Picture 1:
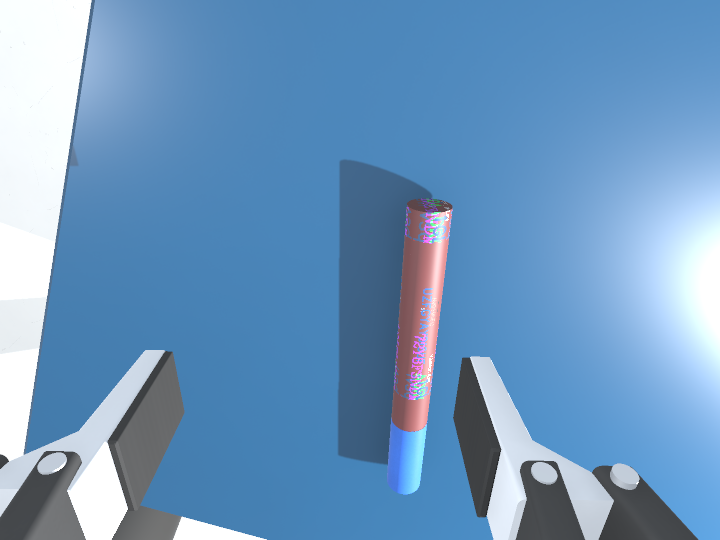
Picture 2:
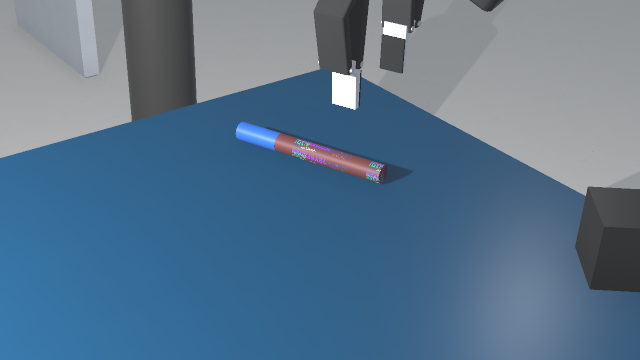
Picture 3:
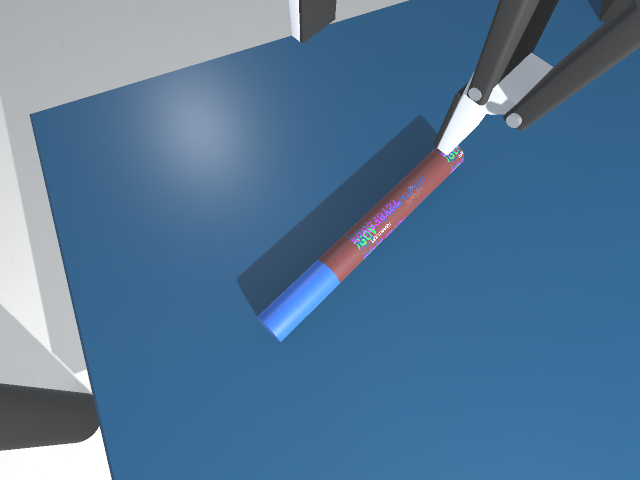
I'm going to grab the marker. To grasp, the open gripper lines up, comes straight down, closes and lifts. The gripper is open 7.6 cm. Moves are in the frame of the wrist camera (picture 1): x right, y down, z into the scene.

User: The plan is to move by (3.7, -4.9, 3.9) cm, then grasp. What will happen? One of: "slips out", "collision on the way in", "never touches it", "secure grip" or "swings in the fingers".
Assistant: secure grip

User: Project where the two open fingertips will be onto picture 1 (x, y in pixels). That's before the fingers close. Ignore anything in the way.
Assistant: (325, 218) and (537, 223)

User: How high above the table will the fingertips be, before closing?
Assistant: 0.7 cm

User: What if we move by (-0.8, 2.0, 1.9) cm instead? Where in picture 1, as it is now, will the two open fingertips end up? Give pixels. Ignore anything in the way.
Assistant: (176, 432) and (417, 436)

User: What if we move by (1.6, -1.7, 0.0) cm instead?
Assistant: (237, 320) and (514, 326)

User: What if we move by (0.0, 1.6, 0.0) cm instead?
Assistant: (179, 442) and (457, 447)

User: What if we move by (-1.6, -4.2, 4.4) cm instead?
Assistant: (184, 239) and (390, 243)
